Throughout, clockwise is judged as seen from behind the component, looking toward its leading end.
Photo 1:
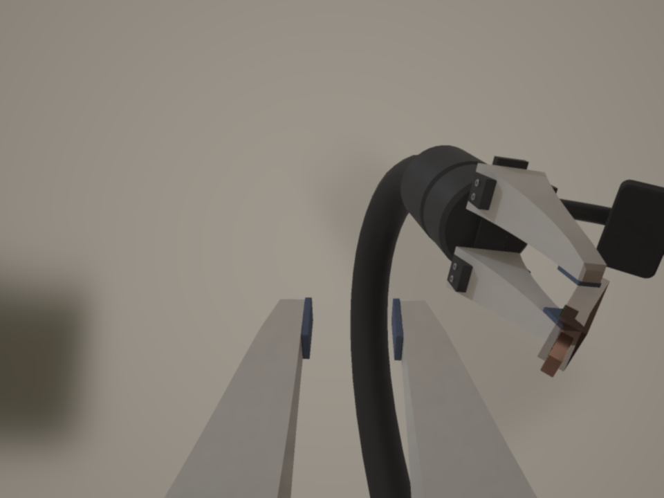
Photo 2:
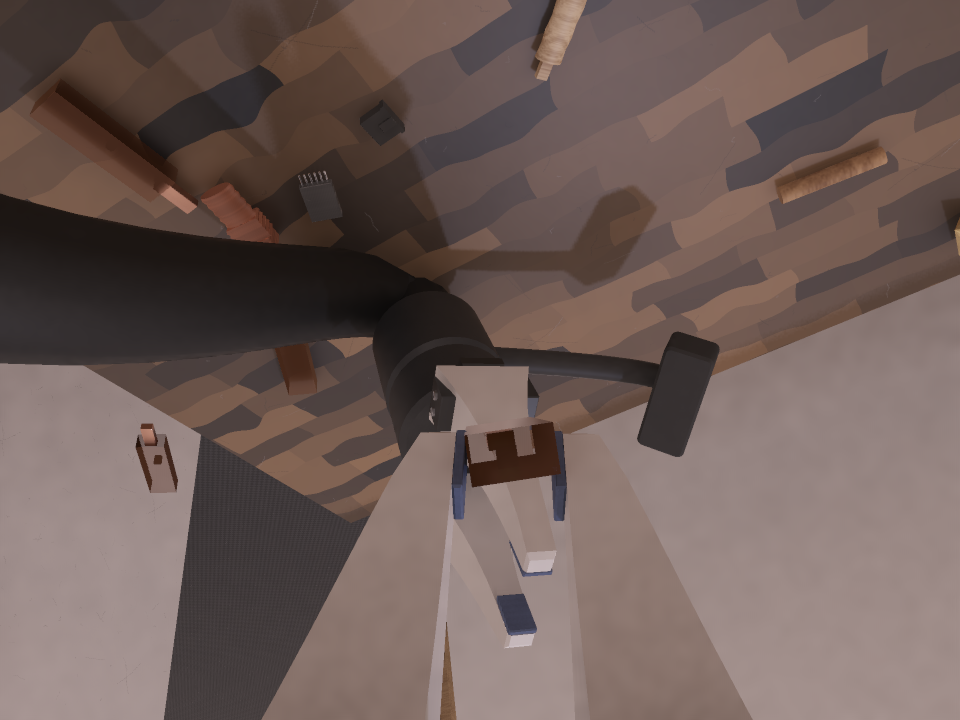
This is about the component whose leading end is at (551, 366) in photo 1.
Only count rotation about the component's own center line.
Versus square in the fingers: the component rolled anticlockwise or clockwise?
anticlockwise

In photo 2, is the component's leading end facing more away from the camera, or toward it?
away

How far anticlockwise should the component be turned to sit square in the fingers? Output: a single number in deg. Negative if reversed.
-9.1
